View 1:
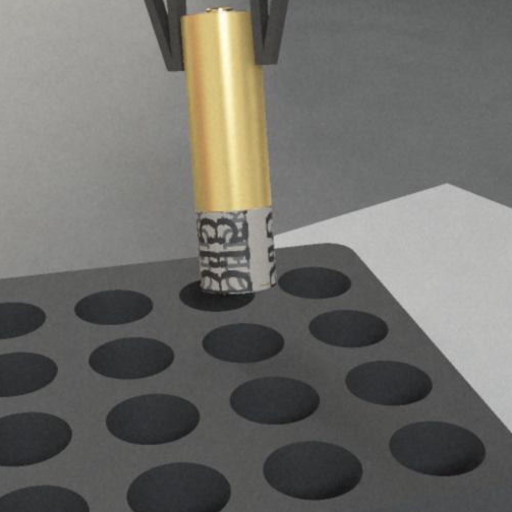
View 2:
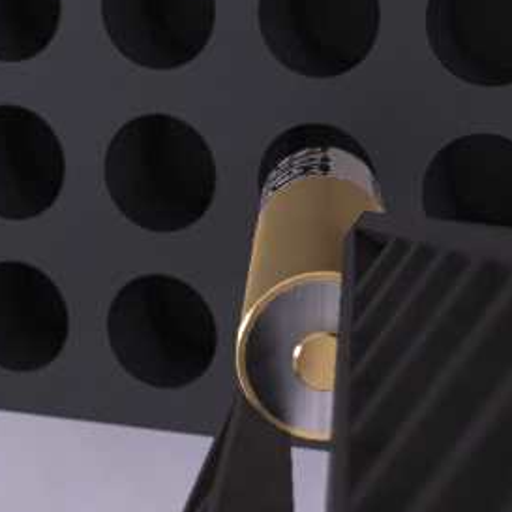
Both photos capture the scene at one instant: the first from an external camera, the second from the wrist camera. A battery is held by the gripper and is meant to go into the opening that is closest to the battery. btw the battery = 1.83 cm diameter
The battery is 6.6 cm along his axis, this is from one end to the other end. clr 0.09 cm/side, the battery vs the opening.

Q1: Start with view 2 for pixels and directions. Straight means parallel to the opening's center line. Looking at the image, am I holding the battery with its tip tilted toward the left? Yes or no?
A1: Yes
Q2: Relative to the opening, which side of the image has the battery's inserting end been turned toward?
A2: Left
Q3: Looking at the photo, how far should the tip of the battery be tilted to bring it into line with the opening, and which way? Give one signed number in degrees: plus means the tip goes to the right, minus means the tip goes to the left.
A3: 17.1°
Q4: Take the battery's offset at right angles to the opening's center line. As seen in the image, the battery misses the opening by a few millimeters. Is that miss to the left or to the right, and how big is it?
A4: To the right, 5 mm
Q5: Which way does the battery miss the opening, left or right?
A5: right
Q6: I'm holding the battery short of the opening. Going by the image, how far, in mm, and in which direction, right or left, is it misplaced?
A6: 5 mm, right
